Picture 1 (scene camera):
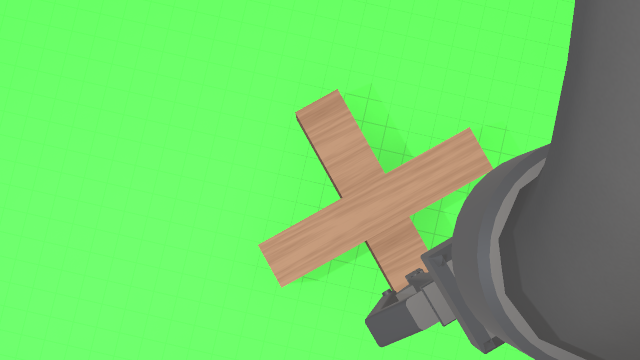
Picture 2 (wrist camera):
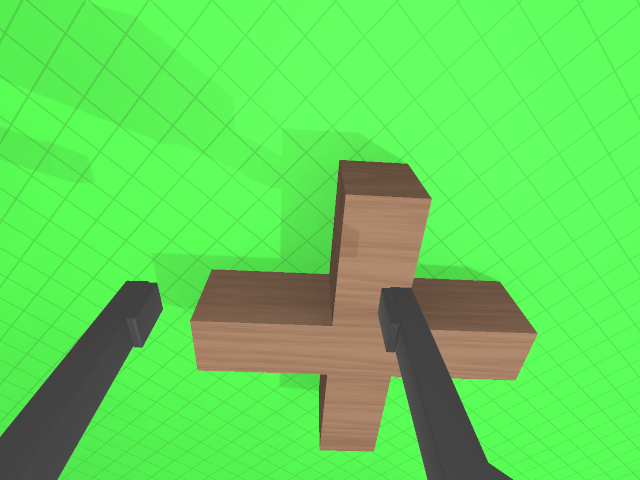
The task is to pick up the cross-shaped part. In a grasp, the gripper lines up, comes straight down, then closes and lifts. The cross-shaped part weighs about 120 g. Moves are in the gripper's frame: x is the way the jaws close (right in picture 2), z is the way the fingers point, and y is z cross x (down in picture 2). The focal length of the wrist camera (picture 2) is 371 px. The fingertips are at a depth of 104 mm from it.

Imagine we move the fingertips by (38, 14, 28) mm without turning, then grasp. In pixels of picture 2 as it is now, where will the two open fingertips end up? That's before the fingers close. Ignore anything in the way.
(300, 281) and (465, 285)

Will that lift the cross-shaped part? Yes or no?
Yes
